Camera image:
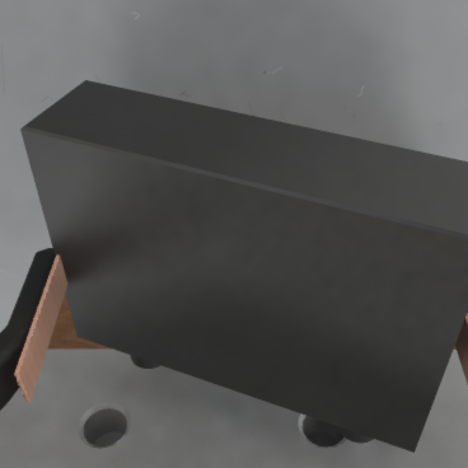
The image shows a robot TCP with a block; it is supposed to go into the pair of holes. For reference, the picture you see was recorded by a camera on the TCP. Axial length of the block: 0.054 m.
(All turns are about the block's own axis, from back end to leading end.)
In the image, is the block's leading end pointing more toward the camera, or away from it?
Away

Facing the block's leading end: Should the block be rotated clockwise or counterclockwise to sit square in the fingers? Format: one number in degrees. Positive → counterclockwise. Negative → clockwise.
-22

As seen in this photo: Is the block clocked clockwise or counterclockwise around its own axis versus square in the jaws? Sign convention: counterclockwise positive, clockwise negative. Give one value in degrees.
-22

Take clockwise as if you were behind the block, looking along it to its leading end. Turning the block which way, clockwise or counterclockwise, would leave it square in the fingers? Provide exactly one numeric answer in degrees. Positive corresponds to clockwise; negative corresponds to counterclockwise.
-22

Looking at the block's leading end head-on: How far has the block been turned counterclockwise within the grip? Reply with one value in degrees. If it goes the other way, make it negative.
22
